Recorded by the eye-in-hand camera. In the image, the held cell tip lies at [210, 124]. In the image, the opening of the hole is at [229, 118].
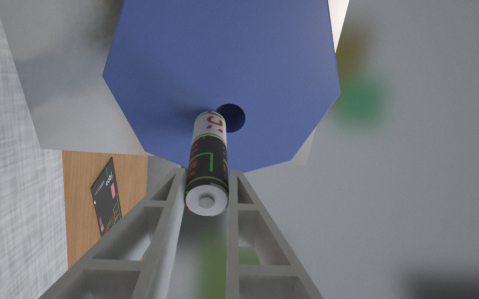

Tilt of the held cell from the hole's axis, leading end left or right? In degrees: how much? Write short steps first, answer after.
Leading end at [210, 124]
50 mm back along its center line: [207, 177]
If it were straight, that would be at [203, 175]
The difference has a component of 4.1 px right
At about 2.27 px/mm, that's 4.1 / 2.27 = 1.8 mm
Its rear end leans asin(1.8 / 50) = 2° that way, so its leading end points left
So: Left, 2°
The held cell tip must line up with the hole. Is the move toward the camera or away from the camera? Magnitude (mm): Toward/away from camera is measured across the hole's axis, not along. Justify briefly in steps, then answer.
Leading end at [210, 124], hole at [229, 118]
Gap along the axis ≈ 3.5 mm
Pushed straight in, it lands at [210, 122]
Its miss has a component of 5.1 px away from the camera
Scale that way ≈ 1.51 px/mm
Offset = 5.1 / 1.51 = 3.4 mm
So: Toward, 3.4 mm
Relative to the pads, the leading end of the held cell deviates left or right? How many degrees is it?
Left, 3°
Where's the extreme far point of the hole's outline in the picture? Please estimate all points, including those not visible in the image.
[228, 132]
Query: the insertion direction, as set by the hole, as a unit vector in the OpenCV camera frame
[-0.01, -0.51, 0.86]
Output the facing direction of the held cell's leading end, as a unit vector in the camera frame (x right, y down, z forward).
[-0.04, -0.53, 0.84]
